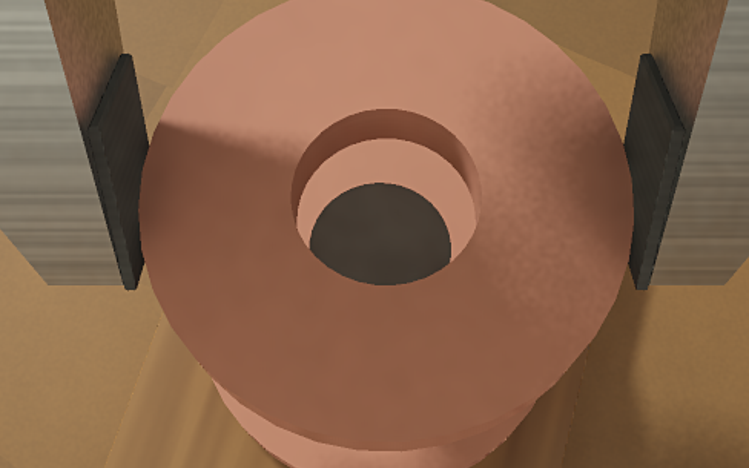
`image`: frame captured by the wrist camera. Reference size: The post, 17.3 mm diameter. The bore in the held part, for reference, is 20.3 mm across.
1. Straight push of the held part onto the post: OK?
Yes. It's lined up and straight, so slide it straight on.
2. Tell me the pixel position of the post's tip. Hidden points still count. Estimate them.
(380, 248)
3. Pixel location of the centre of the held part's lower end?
(386, 219)
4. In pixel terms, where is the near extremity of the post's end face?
(379, 316)
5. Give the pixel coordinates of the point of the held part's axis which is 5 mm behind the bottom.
(386, 203)
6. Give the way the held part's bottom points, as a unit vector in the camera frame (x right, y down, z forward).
[0.00, 0.30, 0.96]
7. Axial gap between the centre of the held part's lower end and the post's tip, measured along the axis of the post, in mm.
8.0 mm
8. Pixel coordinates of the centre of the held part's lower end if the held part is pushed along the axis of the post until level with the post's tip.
(385, 243)
